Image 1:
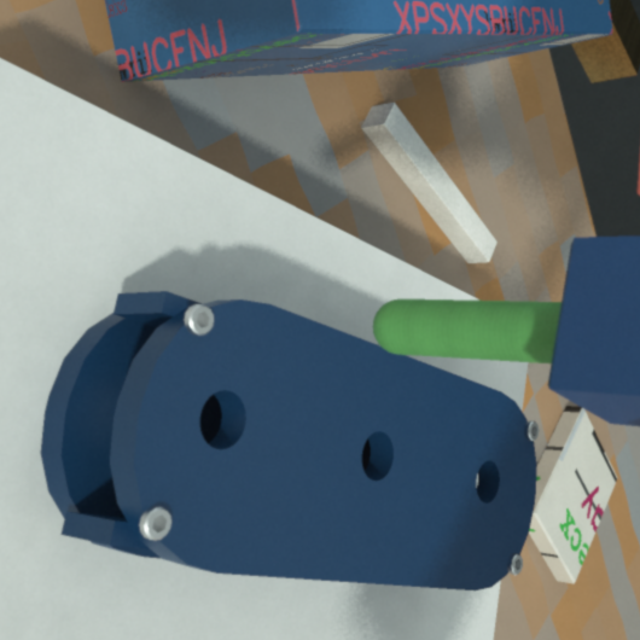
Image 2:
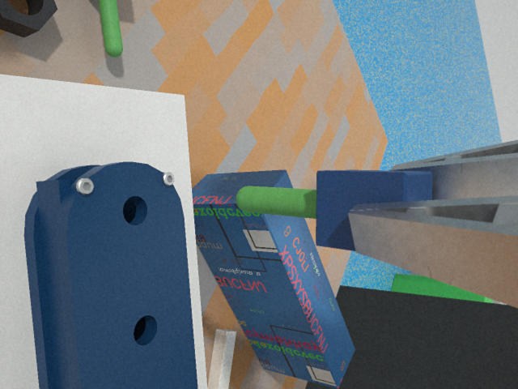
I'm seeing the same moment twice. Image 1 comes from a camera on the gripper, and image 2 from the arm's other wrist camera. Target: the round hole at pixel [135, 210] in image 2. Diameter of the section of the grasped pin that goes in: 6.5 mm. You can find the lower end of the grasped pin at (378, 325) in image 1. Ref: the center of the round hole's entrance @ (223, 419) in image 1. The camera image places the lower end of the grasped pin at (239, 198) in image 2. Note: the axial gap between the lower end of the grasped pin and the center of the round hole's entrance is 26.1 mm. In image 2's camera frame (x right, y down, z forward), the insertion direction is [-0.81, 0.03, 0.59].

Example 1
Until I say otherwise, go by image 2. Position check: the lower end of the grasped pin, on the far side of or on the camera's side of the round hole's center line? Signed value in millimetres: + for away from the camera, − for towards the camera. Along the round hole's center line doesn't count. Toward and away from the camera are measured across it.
12.0

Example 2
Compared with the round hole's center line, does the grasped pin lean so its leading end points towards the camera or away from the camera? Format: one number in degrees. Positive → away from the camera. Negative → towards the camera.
1

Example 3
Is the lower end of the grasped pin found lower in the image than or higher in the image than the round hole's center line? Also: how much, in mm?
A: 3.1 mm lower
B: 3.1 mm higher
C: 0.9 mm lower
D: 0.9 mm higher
B

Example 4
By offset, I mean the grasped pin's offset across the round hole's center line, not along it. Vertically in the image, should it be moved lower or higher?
Lower

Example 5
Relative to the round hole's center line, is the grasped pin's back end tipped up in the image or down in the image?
down

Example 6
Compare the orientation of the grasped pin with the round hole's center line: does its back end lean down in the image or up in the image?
down
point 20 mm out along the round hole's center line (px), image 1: (333, 428)
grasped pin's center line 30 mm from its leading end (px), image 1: (615, 335)
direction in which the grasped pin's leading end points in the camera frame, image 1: [-0.84, -0.02, 0.55]
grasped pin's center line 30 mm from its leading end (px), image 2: (345, 206)
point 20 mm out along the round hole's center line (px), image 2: (187, 211)
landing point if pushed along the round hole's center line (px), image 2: (169, 199)
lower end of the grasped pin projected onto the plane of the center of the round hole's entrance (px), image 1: (231, 327)
